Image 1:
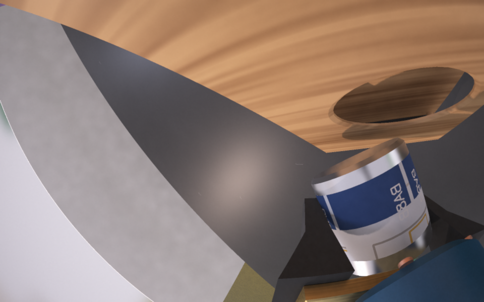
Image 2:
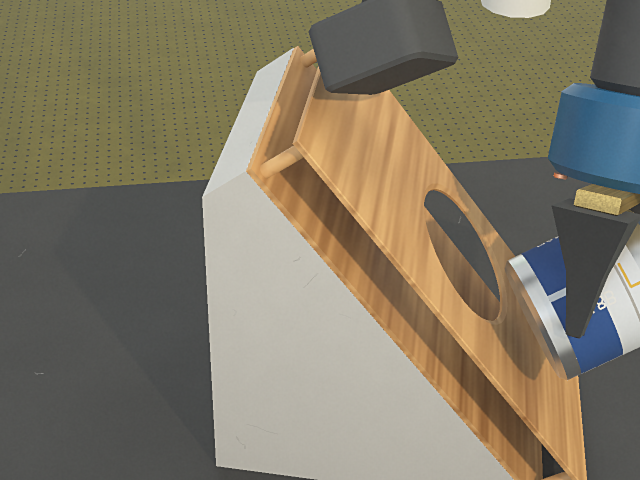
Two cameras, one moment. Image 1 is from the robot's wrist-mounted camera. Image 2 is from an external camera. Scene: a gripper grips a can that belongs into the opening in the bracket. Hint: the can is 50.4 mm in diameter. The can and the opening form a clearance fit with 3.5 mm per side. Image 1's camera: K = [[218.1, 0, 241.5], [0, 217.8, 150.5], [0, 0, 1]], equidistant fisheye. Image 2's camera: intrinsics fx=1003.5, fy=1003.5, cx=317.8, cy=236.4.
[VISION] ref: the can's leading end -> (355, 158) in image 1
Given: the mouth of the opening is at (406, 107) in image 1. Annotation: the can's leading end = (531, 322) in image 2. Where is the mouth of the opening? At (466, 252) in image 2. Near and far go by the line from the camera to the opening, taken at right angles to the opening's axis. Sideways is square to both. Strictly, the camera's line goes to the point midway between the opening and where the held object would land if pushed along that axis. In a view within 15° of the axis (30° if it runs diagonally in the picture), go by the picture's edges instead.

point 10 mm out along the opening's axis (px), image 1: (411, 134)
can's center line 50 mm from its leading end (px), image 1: (387, 247)
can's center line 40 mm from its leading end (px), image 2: (628, 276)
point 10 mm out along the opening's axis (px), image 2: (488, 242)
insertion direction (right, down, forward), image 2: [-0.79, 0.42, 0.45]
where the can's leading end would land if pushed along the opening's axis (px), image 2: (501, 335)
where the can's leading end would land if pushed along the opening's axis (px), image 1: (353, 130)
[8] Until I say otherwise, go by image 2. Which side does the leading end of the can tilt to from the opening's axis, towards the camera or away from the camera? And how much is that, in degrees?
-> towards, 22°
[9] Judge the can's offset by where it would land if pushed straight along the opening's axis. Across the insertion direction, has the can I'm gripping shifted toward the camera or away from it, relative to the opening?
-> It has shifted toward the camera.
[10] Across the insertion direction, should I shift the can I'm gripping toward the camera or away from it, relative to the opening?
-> I should shift it away from the camera.
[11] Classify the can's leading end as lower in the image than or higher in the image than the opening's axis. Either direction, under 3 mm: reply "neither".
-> lower
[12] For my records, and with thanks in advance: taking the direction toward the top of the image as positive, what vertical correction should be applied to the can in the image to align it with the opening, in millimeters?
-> +34.9 mm
